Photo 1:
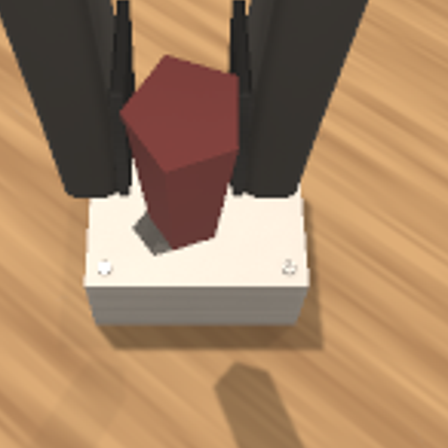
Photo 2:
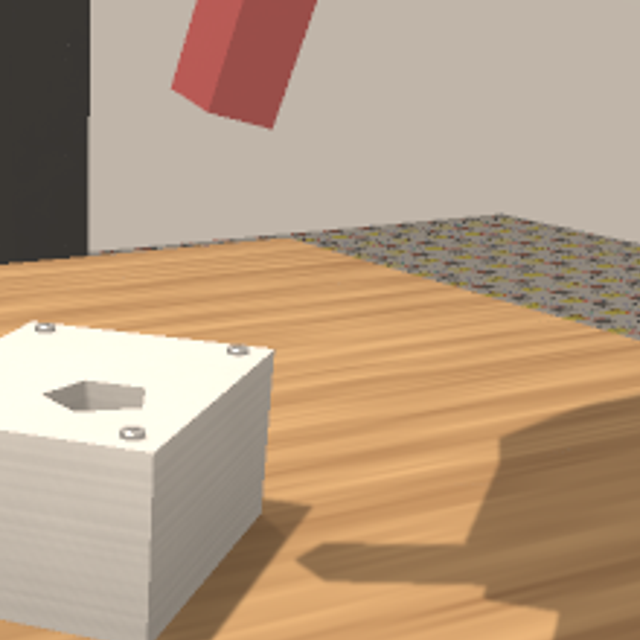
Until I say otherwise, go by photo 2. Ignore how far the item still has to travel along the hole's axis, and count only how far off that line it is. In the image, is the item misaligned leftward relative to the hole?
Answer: No
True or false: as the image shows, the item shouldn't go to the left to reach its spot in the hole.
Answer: False
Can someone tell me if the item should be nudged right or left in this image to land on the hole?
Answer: It should be nudged left.
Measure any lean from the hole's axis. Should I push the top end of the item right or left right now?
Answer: Left
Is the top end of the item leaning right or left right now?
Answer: Right
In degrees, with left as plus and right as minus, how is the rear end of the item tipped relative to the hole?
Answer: -16°
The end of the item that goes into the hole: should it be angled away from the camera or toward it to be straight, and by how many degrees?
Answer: Toward the camera, 6°
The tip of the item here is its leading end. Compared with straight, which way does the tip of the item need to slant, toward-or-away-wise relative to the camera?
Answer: Toward the camera
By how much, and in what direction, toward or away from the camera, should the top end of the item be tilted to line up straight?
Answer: 6° away from the camera
